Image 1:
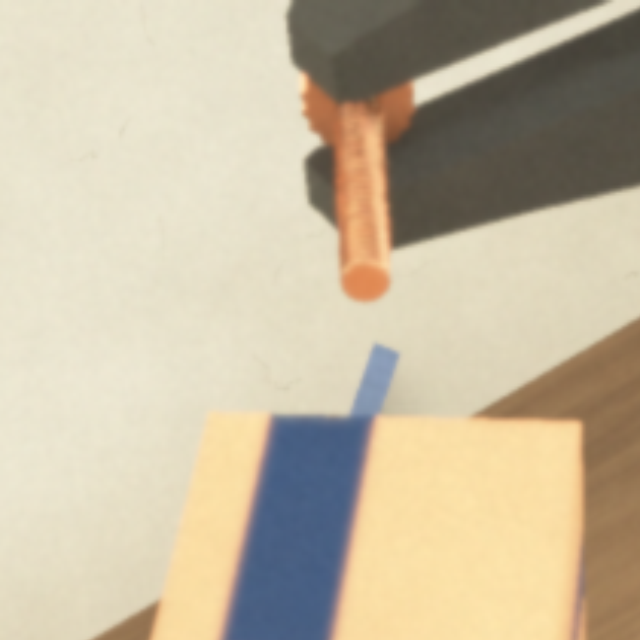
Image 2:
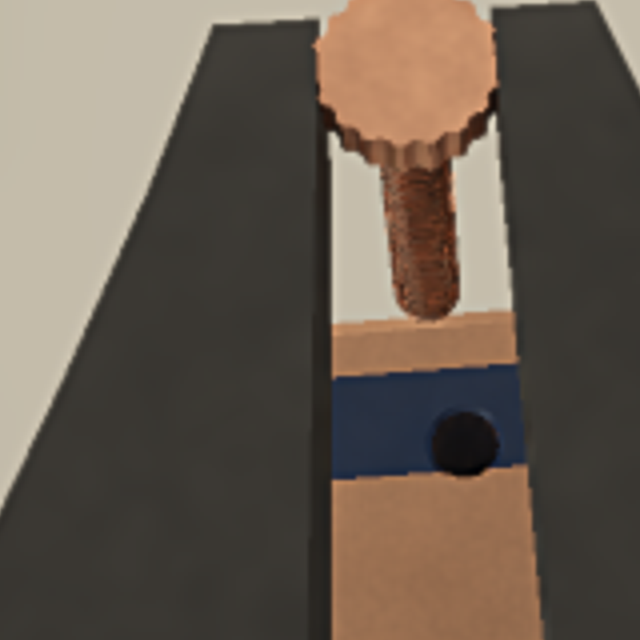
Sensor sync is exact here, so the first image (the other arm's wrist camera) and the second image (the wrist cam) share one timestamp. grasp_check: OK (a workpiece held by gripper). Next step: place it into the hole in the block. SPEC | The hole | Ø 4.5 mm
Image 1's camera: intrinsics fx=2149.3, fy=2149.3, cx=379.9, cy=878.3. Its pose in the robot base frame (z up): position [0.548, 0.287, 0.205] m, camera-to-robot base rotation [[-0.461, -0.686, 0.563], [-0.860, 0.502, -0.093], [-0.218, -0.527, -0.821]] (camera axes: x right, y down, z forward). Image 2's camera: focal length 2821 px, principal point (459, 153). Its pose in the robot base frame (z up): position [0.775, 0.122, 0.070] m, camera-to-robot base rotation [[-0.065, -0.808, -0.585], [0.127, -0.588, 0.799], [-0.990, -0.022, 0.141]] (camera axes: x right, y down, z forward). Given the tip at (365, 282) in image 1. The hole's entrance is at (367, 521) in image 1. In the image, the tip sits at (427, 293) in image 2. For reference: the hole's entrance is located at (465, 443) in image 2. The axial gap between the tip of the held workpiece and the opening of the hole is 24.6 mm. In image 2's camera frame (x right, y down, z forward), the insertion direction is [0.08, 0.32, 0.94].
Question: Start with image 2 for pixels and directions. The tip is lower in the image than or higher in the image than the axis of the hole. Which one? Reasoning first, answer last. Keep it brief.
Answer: Tip at (427, 293), hole at (465, 443)
Gap along the axis ≈ 24.6 mm
Pushed straight in, it lands at (460, 393)
Its miss has a component of 50.7 px up in the image
Scale that way ≈ 14.6 px/mm
Offset = 50.7 / 14.6 = 3.5 mm
So: Higher

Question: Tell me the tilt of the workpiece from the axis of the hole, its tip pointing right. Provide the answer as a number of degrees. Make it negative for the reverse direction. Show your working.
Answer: Tip at (427, 293)
20 mm back along its center line: (412, 130)
If it were straight, that would be at (393, 190)
The difference has a component of 18.4 px right
At about 18.98 px/mm, that's 18.4 / 18.98 = 1.0 mm
Its rear end leans asin(1.0 / 20) = 3° that way, so its tip points left
So: -3

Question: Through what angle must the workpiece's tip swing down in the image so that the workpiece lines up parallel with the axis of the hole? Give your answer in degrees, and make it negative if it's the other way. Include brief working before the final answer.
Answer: Tip at (427, 293)
20 mm back along its center line: (412, 130)
If it were straight, that would be at (393, 190)
The difference has a component of 61.2 px up in the image
At about 18.08 px/mm, that's 61.2 / 18.08 = 3.4 mm
Its rear end leans asin(3.4 / 20) = 10° that way, so its tip points down in the image
So: -10

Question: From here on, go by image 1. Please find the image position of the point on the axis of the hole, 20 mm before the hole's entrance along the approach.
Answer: (403, 326)

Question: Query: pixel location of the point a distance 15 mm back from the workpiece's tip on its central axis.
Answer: (360, 168)

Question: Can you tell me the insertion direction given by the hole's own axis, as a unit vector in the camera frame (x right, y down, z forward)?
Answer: [-0.13, 0.82, -0.55]

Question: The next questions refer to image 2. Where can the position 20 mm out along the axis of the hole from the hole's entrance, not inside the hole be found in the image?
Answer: (439, 370)

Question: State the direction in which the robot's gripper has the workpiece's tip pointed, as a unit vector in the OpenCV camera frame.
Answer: [0.03, 0.47, 0.88]

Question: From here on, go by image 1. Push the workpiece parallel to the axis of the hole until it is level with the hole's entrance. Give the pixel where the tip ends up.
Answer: (317, 518)

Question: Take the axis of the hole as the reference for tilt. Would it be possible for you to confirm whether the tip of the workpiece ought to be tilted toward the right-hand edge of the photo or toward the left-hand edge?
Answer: It ought to be tilted toward the left-hand edge.

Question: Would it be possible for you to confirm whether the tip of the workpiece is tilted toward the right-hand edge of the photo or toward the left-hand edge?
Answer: It is tilted toward the right-hand edge.

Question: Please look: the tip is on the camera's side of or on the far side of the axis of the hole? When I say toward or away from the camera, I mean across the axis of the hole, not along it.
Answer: Far side
